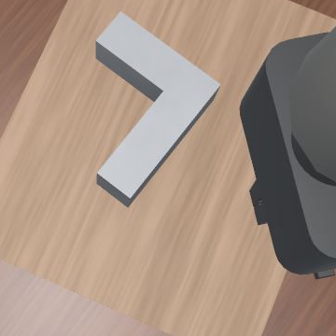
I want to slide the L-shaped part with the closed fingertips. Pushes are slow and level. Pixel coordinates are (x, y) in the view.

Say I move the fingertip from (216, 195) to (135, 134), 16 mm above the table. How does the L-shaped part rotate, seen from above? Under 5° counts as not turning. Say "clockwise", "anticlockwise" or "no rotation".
clockwise
